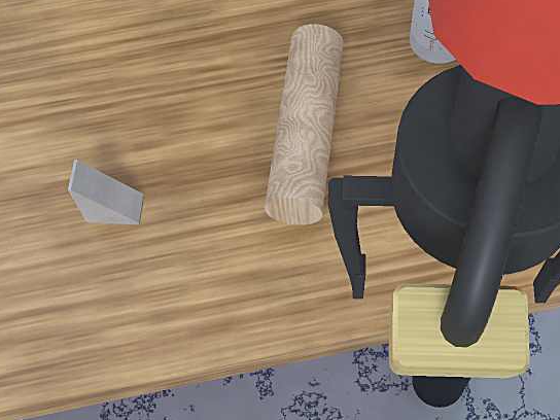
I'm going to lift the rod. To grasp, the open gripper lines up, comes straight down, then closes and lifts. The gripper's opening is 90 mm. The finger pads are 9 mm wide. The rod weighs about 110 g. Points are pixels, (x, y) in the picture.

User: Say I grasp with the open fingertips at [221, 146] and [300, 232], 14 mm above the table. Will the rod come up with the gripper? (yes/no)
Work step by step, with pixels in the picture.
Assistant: Way in: clear.
The fingers overlap it by 26 mm from their tips.
They meet a corner or a slope.
That's too steep for friction to hold.
Answer: no
